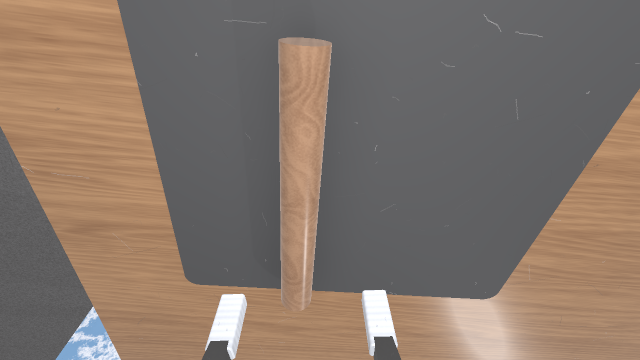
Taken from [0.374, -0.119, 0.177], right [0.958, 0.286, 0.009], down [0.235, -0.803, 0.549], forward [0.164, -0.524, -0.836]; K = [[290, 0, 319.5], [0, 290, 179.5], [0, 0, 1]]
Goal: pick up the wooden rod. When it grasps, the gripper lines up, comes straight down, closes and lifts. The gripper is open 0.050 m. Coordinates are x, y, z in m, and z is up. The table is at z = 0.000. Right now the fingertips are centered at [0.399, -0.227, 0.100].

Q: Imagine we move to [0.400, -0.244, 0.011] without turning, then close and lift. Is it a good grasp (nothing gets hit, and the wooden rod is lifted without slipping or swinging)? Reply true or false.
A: true

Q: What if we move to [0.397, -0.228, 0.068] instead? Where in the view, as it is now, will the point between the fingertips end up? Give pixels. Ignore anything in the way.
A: [301, 243]

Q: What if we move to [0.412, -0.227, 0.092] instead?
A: [330, 285]
